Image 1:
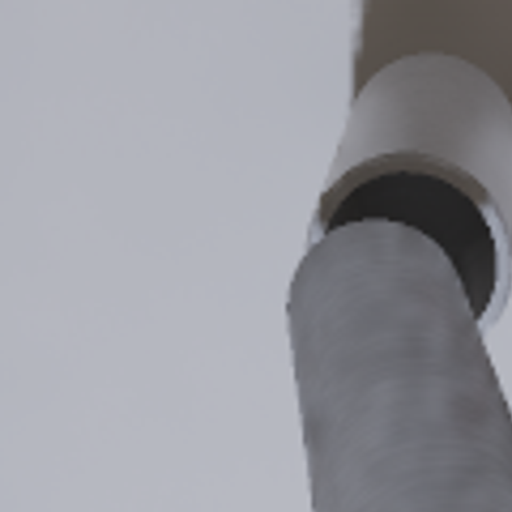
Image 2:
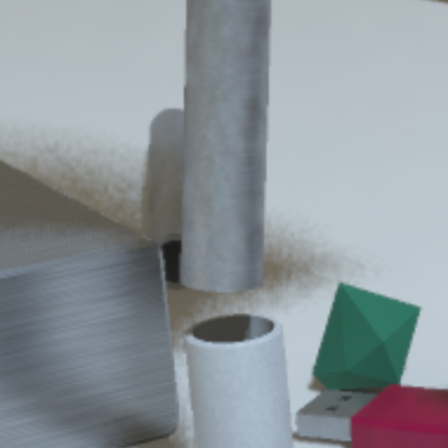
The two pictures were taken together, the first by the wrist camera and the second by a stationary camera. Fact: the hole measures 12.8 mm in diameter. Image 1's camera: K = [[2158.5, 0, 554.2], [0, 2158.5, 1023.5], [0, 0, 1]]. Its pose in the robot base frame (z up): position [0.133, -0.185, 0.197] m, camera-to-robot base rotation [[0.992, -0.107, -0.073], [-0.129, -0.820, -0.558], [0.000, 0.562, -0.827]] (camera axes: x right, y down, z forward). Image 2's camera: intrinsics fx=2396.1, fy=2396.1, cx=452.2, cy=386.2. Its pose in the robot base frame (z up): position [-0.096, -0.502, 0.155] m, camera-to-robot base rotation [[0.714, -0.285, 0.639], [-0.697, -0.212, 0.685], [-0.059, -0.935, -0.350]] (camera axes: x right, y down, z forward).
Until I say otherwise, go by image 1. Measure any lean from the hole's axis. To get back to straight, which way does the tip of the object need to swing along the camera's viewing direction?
Toward the camera
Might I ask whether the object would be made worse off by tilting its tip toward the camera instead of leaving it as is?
No
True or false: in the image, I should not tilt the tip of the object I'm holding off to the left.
True
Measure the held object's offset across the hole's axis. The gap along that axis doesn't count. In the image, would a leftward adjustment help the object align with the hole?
No
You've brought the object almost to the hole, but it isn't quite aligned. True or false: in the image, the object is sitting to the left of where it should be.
True
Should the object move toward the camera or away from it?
toward
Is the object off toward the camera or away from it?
away
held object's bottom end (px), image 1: (376, 312)
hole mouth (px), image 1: (409, 263)
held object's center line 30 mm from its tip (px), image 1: (413, 458)
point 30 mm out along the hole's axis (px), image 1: (382, 397)
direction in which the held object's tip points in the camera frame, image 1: [-0.14, -0.55, 0.82]
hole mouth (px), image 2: (233, 329)
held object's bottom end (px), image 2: (221, 282)
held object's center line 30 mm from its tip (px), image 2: (226, 85)
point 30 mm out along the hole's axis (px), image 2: (214, 139)
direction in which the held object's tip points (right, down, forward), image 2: [-0.05, 0.96, 0.27]
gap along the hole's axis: 0.82 cm
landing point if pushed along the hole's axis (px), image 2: (226, 333)
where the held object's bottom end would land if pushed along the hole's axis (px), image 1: (384, 279)
